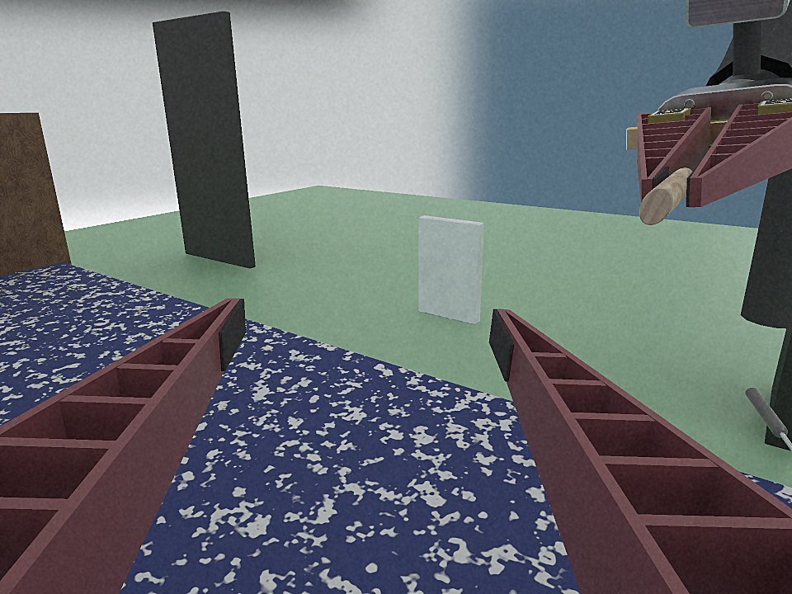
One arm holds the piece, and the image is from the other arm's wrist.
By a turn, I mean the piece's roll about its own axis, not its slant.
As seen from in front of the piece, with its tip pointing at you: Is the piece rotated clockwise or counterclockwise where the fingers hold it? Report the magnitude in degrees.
clockwise, 27°
